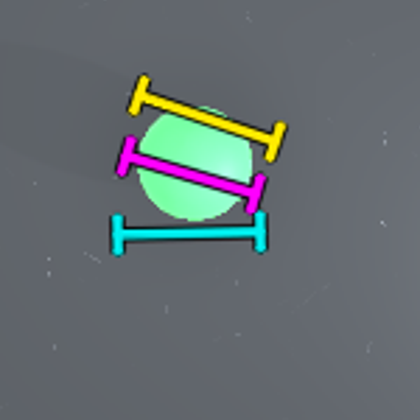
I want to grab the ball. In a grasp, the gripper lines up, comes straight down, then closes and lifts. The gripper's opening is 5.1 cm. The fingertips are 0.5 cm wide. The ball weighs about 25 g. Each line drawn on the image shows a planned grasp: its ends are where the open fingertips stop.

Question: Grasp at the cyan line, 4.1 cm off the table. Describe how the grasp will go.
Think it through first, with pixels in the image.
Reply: Open fingertips: [117, 234] and [260, 231]
Way in: clear.
Between the pads: nothing. They close 1.1 cm to the side of it.
Answer: The fingers miss it, and close on air.
